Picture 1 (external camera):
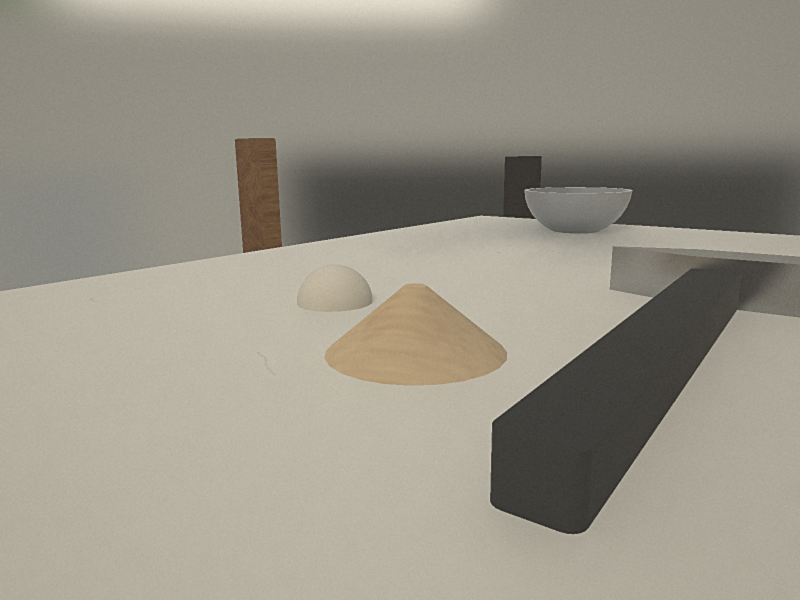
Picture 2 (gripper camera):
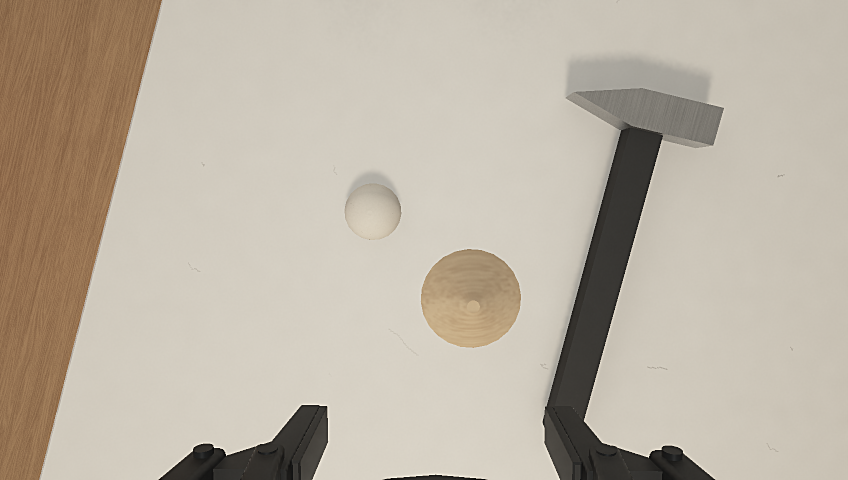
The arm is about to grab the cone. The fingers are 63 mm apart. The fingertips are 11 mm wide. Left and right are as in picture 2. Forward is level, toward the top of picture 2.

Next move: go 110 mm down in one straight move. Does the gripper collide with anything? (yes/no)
no
